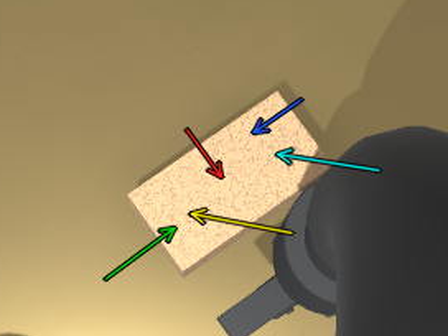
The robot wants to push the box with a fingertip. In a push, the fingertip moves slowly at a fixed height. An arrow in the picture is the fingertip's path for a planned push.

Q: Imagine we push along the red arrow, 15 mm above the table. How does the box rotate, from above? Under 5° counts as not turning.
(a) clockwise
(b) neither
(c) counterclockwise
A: b
